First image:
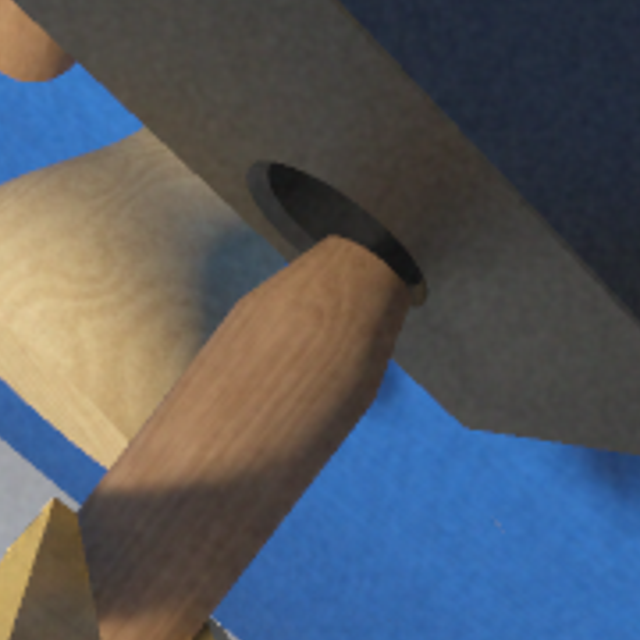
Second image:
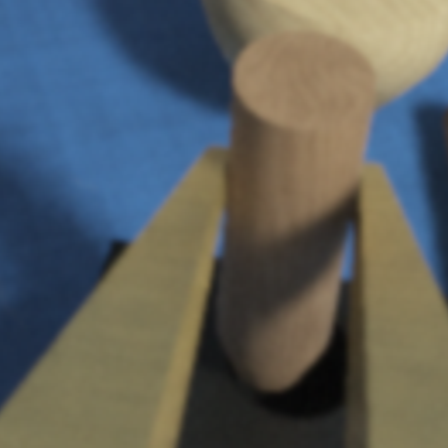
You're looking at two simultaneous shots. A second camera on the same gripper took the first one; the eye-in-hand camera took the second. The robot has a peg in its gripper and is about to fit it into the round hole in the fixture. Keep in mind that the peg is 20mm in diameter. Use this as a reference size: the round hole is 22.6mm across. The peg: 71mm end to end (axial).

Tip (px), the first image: (367, 272)
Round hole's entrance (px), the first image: (335, 237)
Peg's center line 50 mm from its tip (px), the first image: (109, 608)
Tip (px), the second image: (268, 359)
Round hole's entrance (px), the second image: (297, 355)
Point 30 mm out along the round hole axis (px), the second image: (311, 256)
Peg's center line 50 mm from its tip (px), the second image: (292, 179)
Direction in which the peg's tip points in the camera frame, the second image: [-0.12, 0.72, 0.69]
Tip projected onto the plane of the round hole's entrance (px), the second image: (268, 362)
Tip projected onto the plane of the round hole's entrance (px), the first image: (373, 263)
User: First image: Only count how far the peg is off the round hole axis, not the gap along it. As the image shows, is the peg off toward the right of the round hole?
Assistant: Yes
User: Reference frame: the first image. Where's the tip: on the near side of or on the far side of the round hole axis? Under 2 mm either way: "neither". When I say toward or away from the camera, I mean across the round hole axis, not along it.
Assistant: neither
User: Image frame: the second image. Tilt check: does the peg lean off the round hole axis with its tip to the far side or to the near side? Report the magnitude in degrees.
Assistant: 0°
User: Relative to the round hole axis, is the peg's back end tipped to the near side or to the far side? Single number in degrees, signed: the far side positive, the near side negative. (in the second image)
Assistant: 0
